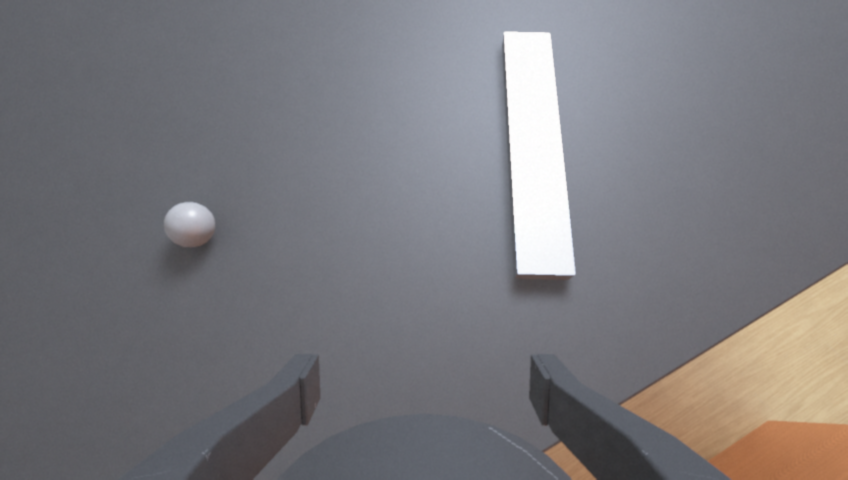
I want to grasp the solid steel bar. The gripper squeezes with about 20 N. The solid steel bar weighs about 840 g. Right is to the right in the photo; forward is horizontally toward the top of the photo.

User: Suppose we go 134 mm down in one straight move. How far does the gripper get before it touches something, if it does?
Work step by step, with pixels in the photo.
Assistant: Path of the gripper's tip: (424, 376) to (424, 388)
Height above the table: 132 mm to -2 mm
After 128 mm, a finger hits the table at (362, 400).
Answer: About 128 mm
